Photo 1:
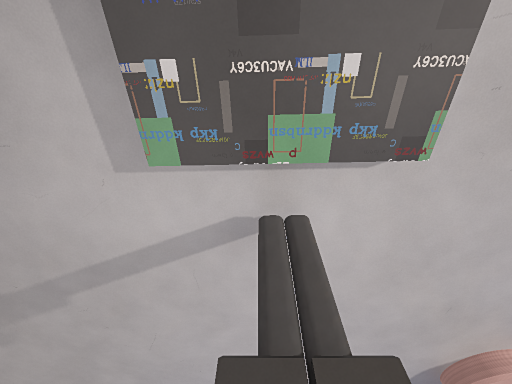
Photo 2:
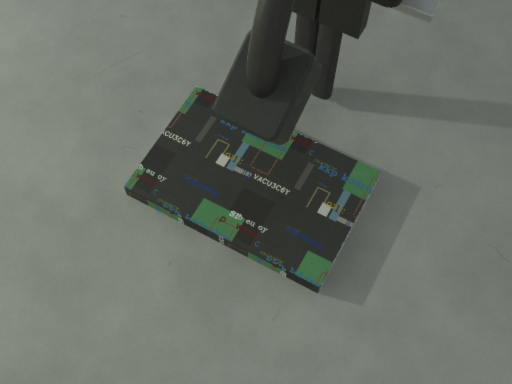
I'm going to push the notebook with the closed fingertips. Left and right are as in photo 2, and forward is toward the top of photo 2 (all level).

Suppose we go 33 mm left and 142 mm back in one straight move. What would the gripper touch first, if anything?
The notebook
